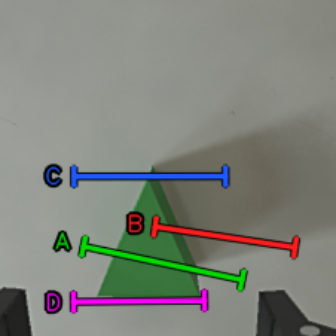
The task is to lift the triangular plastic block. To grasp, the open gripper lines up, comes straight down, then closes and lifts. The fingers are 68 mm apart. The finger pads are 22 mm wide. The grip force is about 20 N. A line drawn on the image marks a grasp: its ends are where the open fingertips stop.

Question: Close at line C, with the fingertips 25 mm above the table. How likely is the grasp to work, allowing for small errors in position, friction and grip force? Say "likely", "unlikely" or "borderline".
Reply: likely
